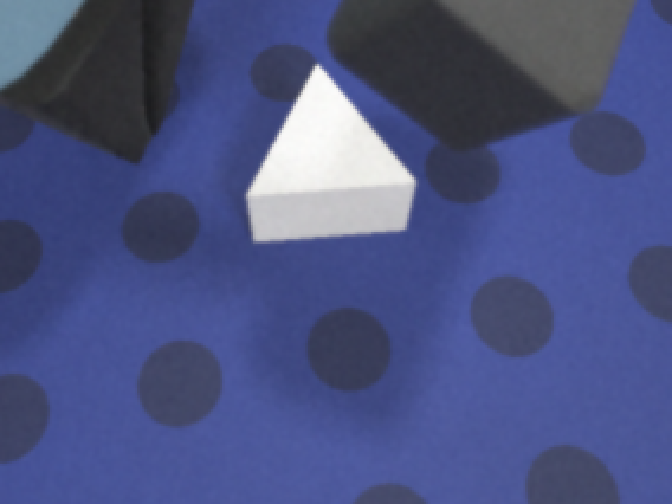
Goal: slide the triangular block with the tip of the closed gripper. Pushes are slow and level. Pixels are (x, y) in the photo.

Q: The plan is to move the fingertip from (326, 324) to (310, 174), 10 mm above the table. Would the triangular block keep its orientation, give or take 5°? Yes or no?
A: No

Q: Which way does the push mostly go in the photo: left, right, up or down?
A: up
